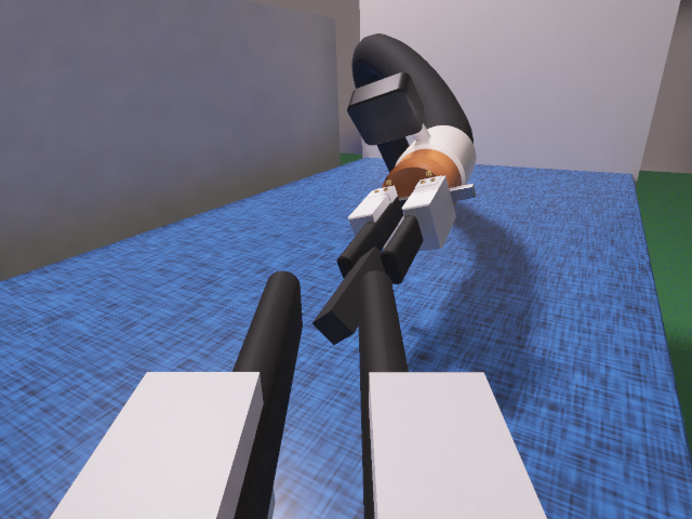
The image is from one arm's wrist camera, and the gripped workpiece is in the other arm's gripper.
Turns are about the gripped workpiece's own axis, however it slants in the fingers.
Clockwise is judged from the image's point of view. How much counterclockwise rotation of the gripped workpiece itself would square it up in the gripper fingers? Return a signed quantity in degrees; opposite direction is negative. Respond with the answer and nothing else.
-26.8
